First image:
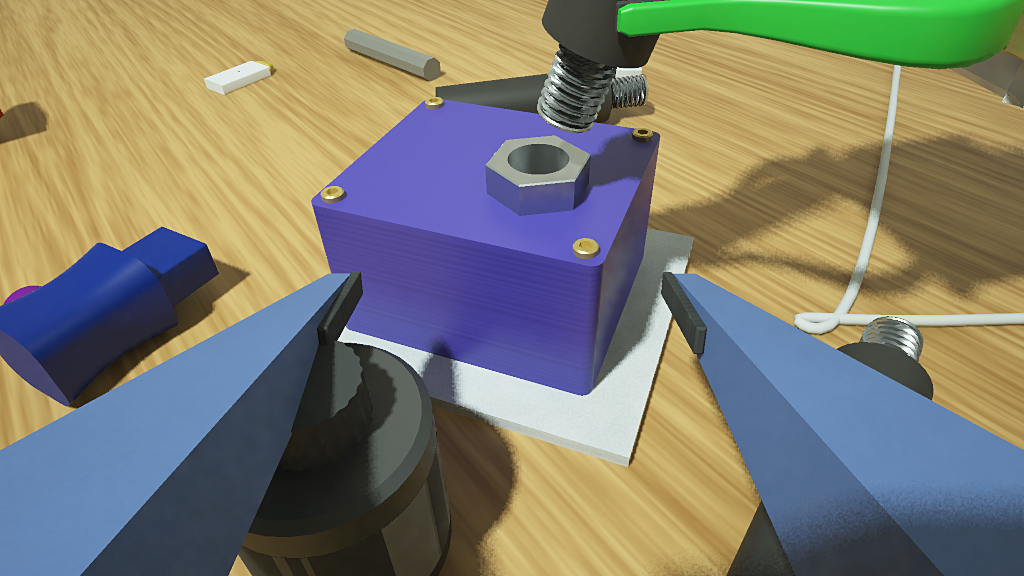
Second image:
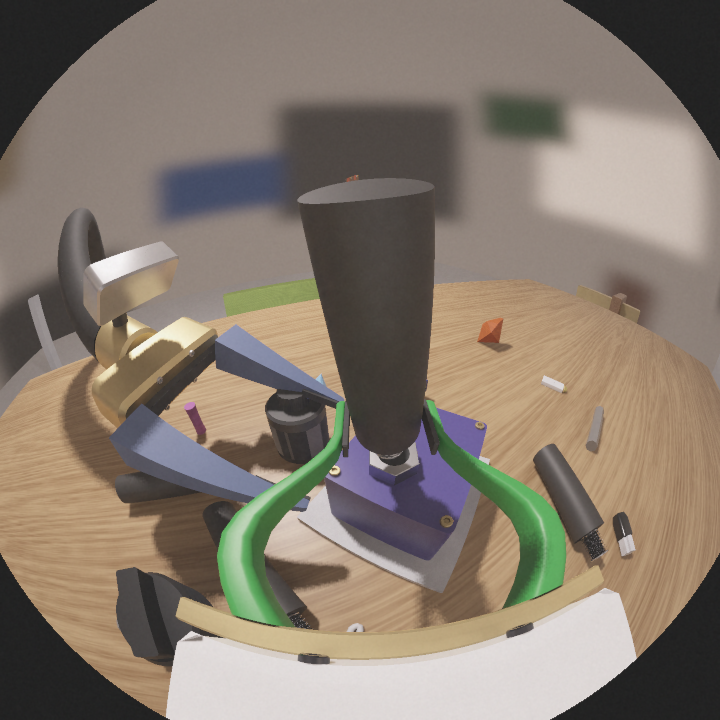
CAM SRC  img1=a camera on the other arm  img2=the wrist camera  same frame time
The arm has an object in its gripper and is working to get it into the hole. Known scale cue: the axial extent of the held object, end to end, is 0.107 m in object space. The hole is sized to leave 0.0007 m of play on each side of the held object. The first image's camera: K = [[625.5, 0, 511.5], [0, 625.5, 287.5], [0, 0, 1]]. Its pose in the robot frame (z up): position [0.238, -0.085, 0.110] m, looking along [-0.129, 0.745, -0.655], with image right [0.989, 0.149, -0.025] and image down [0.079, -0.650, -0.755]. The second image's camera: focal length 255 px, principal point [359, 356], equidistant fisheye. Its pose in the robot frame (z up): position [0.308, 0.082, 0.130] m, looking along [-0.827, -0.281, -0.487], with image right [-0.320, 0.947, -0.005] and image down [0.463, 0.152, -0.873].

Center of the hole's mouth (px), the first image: [538, 158]
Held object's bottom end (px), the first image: [564, 117]
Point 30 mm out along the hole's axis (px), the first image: [538, 51]
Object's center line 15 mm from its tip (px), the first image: [585, 64]
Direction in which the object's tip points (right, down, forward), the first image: [-0.29, 0.68, 0.67]
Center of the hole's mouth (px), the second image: [393, 453]
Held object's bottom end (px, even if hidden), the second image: [388, 444]
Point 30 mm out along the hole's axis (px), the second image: [399, 411]
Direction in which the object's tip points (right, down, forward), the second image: [0.12, 0.68, 0.72]
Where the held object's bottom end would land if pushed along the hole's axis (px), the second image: [386, 462]
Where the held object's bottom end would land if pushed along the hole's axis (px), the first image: [562, 163]
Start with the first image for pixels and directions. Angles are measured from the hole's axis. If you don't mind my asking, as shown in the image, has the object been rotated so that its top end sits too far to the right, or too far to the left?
Its top end sits 18.5° too far to the right.
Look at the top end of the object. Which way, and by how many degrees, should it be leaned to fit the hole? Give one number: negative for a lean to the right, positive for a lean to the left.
+18.5°
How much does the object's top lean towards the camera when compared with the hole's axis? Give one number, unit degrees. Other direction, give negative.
2.6
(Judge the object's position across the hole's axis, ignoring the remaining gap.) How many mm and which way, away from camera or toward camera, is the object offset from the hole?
3 mm toward the camera.
